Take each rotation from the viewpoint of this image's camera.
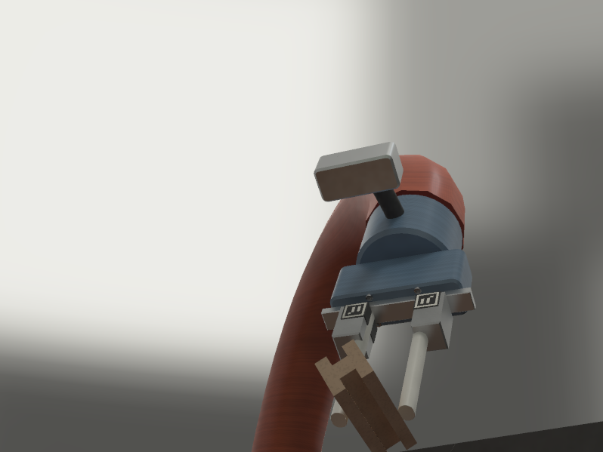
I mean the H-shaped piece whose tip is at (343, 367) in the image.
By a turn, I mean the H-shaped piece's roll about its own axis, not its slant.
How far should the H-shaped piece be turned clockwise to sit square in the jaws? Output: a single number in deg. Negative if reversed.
30

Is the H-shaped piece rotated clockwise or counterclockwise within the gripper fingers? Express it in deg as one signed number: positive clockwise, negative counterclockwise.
-30
